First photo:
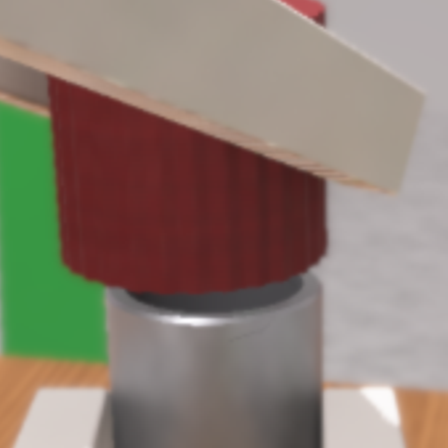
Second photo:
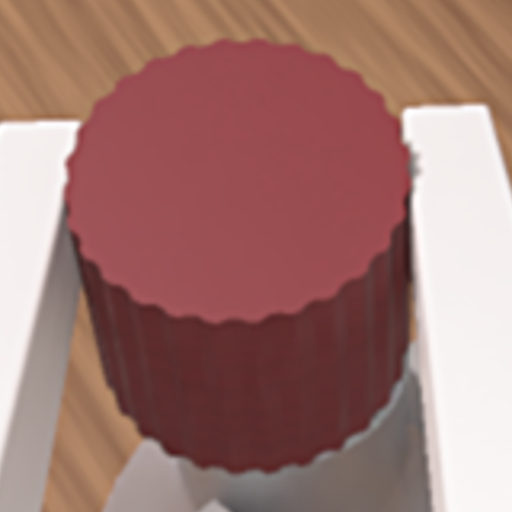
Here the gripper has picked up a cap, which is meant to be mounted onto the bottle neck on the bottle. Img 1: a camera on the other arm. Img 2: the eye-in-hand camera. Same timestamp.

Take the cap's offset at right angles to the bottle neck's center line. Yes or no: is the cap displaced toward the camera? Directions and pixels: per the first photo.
No
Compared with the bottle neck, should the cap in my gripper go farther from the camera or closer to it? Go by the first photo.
It should go closer to the camera.
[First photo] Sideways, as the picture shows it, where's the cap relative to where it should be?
Too far left
